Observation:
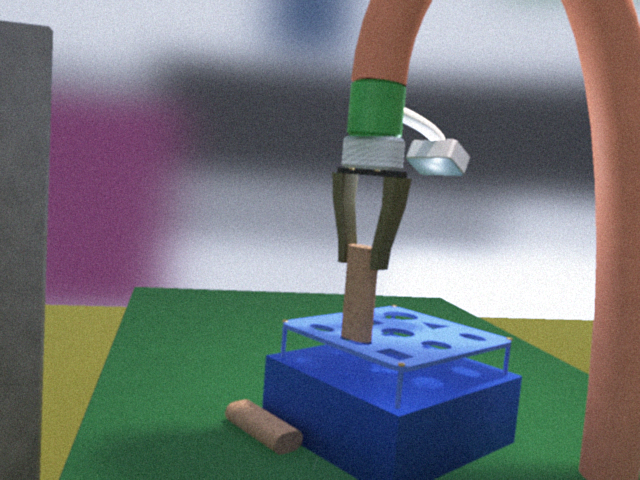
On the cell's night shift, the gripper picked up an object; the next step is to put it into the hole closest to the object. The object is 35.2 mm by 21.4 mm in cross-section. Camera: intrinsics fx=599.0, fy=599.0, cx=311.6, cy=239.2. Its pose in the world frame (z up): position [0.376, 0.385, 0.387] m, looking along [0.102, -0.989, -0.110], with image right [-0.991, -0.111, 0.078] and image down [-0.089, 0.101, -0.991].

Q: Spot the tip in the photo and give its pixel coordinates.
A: (356, 337)

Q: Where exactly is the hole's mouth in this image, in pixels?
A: (356, 340)

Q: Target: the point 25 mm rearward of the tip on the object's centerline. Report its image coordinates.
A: (358, 313)

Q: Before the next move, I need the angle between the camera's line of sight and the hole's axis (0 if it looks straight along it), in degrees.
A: 75 degrees

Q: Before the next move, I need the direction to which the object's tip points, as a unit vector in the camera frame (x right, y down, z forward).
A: [-0.08, 0.99, 0.11]

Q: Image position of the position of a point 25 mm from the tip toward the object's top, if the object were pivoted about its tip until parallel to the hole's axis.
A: (358, 313)

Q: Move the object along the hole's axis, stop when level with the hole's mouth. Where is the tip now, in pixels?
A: (355, 340)

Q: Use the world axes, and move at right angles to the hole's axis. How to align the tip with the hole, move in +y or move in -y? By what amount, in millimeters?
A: Hard to tell from this view: probably between 12.0 mm -y and 4.0 mm +y. I'd look again from closer, or from another side.

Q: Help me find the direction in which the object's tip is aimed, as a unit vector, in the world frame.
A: [0.00, 0.00, -1.00]

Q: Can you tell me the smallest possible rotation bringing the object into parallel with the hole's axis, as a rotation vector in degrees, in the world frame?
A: [0, 0, 0]

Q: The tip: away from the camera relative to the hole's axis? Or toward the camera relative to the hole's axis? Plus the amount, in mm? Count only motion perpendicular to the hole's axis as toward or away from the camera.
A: Unclear from this view: somewhere between 3.0 mm toward and 14.0 mm away. I'd look again from closer, or from another side.
